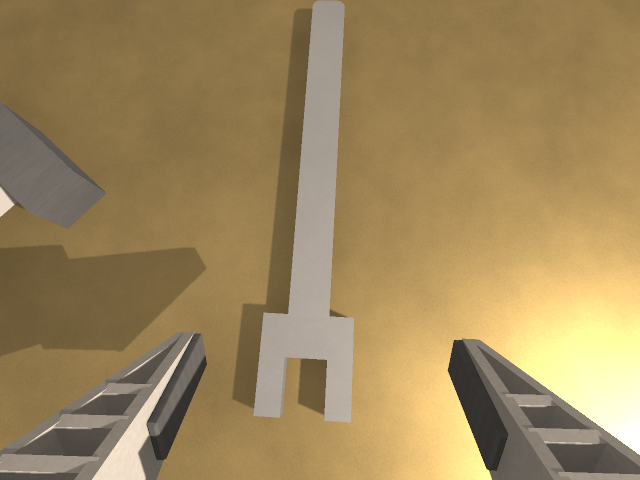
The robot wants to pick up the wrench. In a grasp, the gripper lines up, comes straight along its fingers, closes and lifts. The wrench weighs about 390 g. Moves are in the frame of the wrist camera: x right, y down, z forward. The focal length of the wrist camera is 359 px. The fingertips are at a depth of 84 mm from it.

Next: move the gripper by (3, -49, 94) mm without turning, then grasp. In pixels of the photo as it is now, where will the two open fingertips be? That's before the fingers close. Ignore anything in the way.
(271, 192) and (386, 193)

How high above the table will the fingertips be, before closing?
8 mm

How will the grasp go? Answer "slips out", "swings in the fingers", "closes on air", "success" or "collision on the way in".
success
